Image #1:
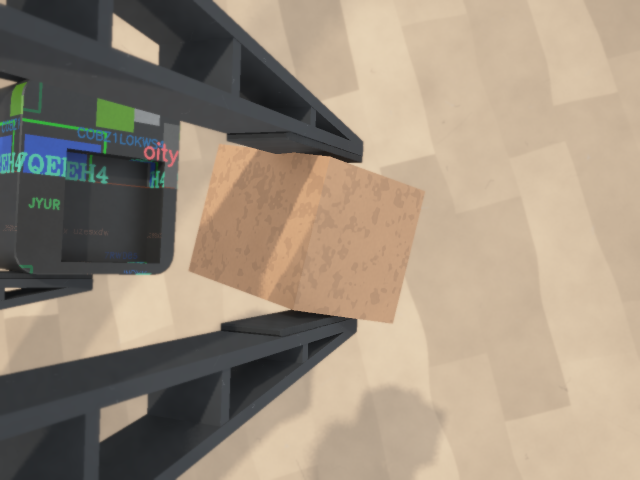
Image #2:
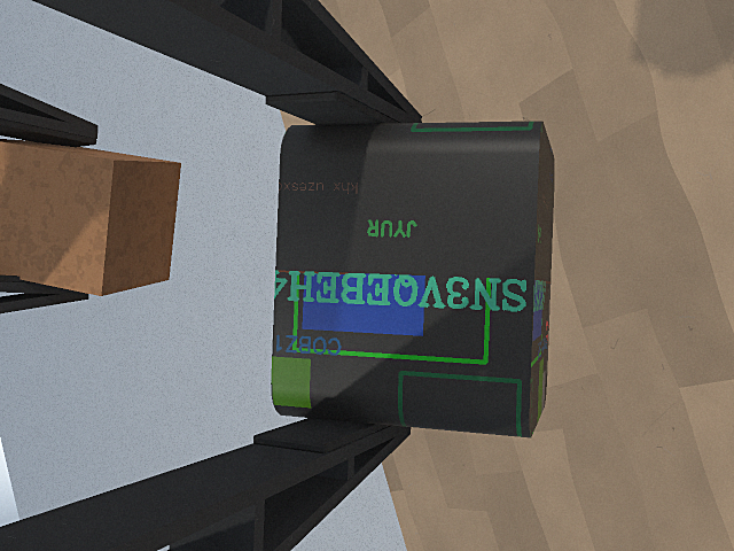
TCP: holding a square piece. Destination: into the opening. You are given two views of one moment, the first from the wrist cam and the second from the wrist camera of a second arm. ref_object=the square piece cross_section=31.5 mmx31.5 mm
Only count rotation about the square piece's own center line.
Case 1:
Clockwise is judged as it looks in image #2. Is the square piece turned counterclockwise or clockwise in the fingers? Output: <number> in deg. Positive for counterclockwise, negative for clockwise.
9
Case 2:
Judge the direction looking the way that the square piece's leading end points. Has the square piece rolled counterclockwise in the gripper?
No
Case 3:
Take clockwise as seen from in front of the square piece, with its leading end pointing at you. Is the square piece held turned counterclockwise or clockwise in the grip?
Counterclockwise
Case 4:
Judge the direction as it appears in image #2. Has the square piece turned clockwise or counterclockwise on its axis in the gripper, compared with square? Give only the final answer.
Counterclockwise
